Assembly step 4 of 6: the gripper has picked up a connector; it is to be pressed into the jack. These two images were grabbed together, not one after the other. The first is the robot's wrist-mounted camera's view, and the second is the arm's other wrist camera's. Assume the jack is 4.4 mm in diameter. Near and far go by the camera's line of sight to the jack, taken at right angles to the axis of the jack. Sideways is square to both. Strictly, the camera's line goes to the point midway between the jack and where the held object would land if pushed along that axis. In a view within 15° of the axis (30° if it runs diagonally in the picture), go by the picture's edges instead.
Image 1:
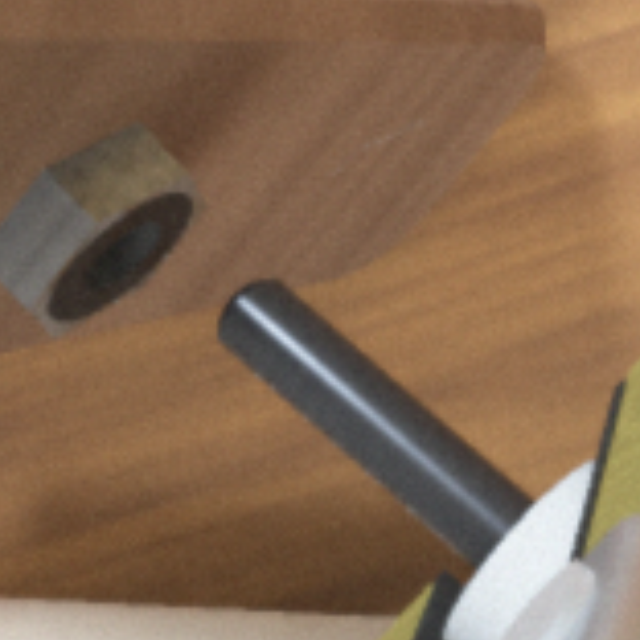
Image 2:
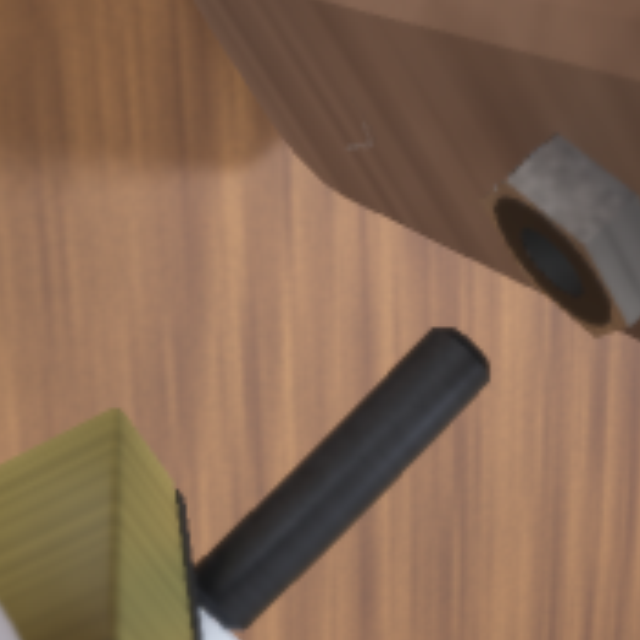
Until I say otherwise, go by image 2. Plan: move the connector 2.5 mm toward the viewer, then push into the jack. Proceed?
No. Tilt the connector's tail end 6 degrees toward the top of the picture, pivoting on its tip. Then make that move, and guide it straight in.
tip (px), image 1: (240, 303)
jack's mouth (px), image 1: (121, 256)
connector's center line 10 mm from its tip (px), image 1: (396, 439)
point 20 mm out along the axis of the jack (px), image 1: (418, 561)
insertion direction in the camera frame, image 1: [-0.72, -0.67, 0.17]
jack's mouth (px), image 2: (552, 262)
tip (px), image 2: (468, 346)
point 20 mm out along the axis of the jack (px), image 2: (233, 535)
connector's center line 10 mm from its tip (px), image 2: (326, 493)
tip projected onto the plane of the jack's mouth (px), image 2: (545, 277)
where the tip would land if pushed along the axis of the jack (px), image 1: (165, 227)

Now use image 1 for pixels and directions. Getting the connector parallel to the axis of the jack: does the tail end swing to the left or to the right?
left

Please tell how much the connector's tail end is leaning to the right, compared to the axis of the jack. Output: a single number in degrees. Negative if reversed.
4
